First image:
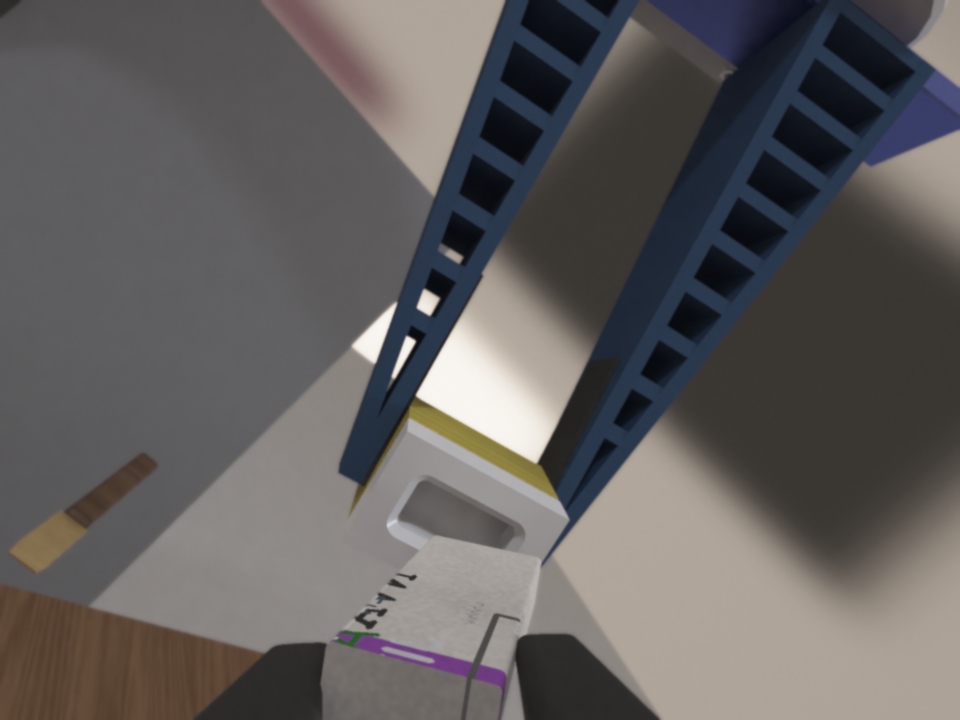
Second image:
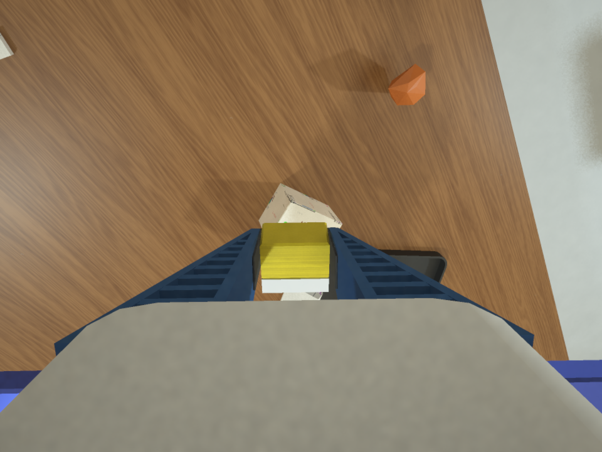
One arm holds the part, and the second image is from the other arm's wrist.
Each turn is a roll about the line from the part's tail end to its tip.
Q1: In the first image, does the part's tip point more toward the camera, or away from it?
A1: away

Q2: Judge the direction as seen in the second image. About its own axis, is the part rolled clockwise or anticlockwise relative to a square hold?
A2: anticlockwise

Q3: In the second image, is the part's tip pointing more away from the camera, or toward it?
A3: toward
